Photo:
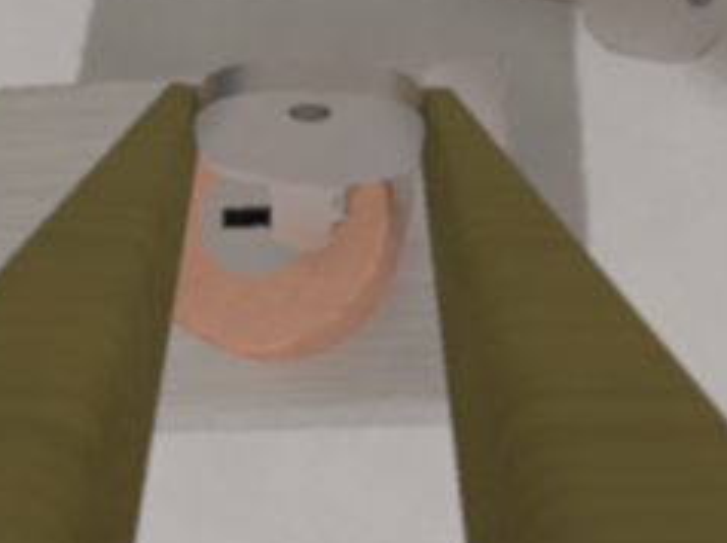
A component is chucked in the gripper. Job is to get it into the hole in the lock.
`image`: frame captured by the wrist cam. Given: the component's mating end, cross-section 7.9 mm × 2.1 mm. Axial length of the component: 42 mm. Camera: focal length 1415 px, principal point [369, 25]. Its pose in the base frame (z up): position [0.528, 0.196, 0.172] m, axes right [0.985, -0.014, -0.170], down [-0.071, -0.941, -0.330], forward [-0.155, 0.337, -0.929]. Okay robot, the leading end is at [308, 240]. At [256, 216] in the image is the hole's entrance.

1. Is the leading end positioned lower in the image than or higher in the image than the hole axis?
lower
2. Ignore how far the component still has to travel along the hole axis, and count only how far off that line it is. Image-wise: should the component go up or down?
Up
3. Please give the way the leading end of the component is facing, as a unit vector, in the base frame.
[-0.21, -0.16, -0.96]
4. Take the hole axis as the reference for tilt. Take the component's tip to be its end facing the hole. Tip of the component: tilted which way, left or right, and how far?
12.0° to the left
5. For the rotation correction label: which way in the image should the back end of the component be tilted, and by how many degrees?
Left, 12.0°
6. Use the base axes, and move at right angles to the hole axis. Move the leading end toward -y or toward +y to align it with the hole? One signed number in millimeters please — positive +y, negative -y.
3.7
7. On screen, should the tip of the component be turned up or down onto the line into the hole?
up
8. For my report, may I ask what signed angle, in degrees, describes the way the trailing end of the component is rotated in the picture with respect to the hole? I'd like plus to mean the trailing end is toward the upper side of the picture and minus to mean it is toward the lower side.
+9.3°
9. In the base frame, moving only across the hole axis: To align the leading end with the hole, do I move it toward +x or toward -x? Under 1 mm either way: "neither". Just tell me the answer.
-x
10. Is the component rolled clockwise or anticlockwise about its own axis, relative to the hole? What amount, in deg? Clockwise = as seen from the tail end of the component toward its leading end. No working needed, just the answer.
0.0 degrees
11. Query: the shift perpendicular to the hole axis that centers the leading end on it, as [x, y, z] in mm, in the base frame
[-7.0, 3.7, 0.0]
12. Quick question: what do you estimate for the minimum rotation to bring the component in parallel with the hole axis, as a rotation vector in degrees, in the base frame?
[9, -12, 0]
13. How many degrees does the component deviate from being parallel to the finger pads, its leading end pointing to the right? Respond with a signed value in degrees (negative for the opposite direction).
0.0
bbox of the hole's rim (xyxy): [221, 204, 291, 229]
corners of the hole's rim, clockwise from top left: [222, 207], [291, 204], [291, 226], [221, 229]
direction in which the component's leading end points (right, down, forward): [-0.04, 0.48, 0.88]
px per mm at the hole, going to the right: 8.3
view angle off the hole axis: 18.5 degrees
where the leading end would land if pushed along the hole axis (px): [314, 245]
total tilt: 15.2 degrees
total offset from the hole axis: 7.9 mm
